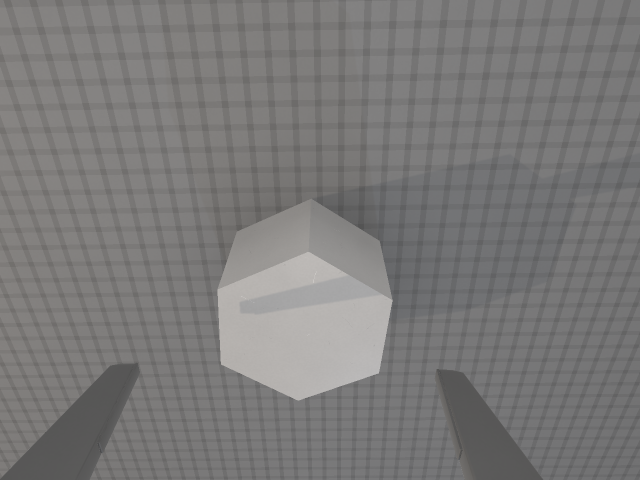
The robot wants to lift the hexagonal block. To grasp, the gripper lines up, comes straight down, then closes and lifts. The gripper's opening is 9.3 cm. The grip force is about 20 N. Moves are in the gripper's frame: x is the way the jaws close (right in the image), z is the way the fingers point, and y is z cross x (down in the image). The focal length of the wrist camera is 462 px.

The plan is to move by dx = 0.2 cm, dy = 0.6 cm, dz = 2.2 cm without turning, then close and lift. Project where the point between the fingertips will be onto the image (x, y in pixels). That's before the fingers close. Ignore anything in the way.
(298, 338)

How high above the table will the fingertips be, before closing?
3.8 cm

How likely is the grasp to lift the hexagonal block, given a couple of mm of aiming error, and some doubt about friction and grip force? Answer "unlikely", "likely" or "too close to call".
too close to call

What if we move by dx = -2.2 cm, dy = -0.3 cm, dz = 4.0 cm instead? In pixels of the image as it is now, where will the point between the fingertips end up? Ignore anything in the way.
(236, 287)

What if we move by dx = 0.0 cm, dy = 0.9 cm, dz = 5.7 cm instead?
(296, 287)

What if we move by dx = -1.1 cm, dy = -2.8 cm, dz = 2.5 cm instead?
(257, 253)

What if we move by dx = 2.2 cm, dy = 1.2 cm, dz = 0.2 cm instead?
(353, 392)

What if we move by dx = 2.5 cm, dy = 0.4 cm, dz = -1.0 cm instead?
(368, 406)

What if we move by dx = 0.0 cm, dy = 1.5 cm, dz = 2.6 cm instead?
(292, 349)

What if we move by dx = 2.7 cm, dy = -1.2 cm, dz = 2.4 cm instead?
(369, 294)

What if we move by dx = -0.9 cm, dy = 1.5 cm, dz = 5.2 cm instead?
(274, 305)
